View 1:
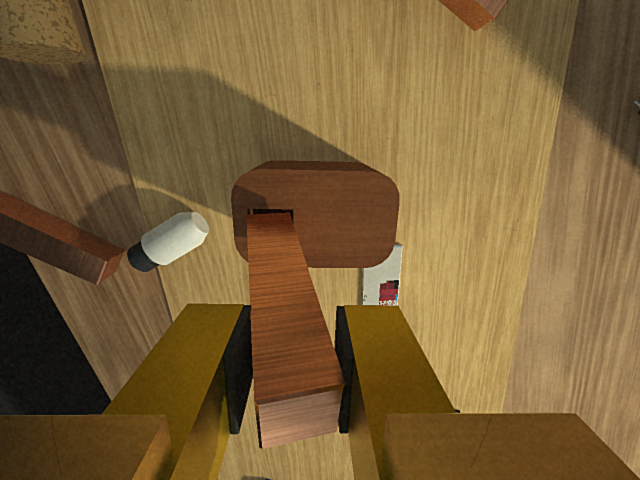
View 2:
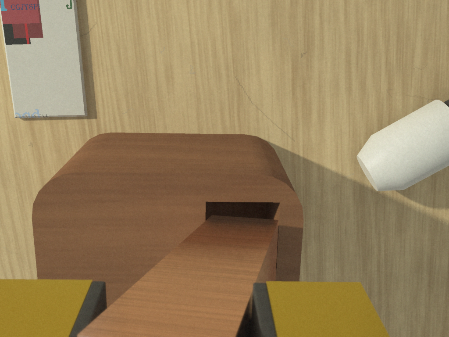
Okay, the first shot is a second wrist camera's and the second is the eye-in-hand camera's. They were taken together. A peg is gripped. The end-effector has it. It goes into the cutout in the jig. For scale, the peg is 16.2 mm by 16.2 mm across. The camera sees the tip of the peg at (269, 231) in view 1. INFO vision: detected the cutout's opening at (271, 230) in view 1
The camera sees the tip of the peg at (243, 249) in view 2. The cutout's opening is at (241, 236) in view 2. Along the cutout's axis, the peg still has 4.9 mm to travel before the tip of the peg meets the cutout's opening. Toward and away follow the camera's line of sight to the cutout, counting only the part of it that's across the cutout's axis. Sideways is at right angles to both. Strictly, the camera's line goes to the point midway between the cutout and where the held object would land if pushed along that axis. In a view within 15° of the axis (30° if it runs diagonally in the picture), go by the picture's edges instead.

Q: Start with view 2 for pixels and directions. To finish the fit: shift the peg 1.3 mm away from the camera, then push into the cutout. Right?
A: Not yet. That move goes the wrong way. Swing the peg's rear end 10 degrees right and 13 degrees away from the camera, pivoting on its leading end. Shift the peg 1.3 mm toward the camera. Then slide it straight in.
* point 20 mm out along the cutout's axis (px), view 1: (263, 248)
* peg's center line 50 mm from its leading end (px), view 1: (285, 327)
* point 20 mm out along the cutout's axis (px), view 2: (247, 275)
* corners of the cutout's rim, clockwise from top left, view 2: (205, 201), (280, 202), (276, 269), (204, 269)
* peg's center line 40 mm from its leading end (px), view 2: (211, 308)
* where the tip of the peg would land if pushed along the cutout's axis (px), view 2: (242, 241)
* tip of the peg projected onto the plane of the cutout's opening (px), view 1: (270, 227)
